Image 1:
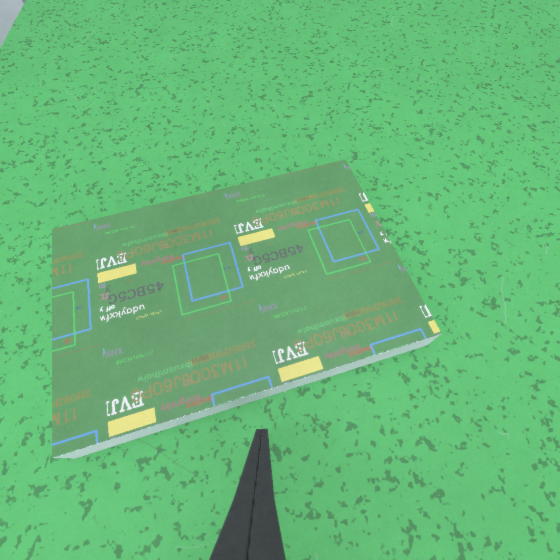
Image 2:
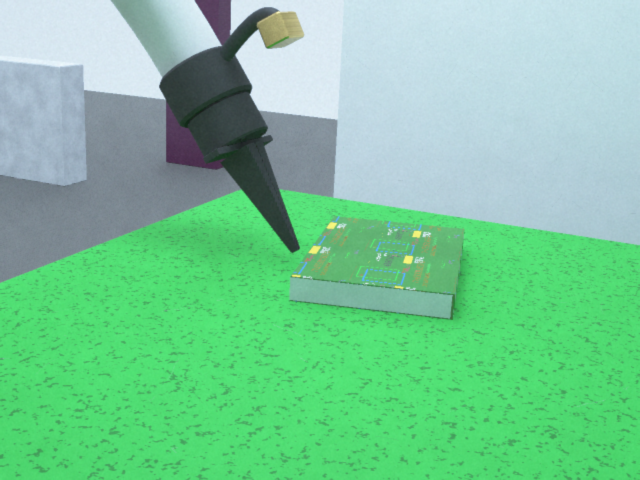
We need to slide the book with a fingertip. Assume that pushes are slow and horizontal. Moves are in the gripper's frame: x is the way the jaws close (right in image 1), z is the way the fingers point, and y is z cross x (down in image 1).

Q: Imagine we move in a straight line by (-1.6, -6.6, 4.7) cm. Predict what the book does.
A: It slides along with almost no turn.
